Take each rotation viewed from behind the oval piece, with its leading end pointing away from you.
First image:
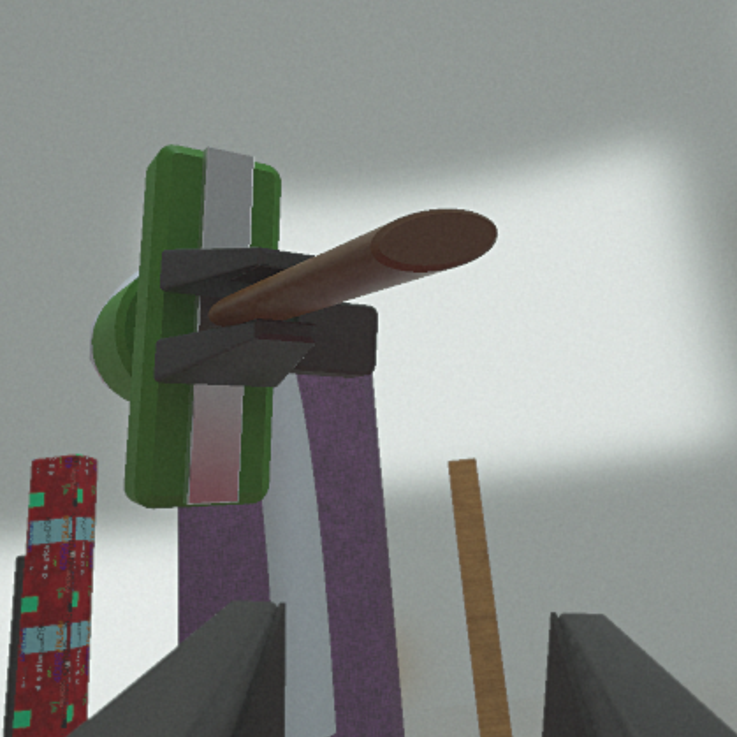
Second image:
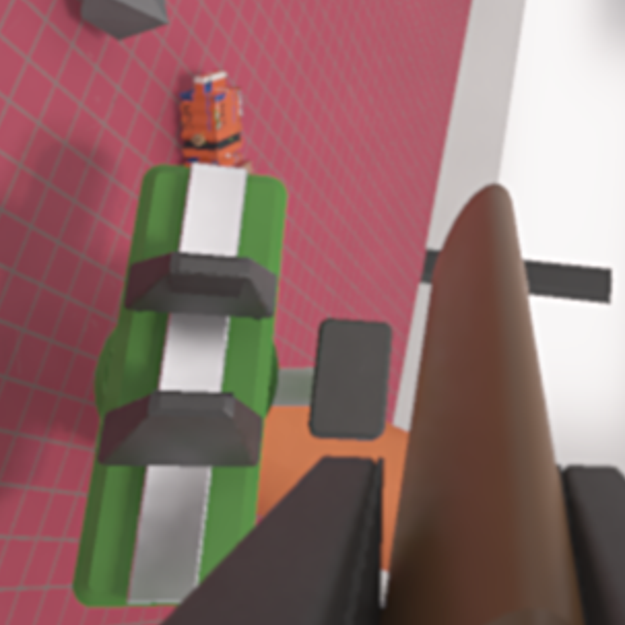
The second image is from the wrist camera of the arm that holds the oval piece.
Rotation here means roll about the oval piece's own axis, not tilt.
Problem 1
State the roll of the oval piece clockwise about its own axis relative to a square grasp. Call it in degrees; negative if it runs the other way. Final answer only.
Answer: 16
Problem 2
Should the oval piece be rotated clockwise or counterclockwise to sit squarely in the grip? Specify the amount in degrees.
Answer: Counterclockwise, 16°
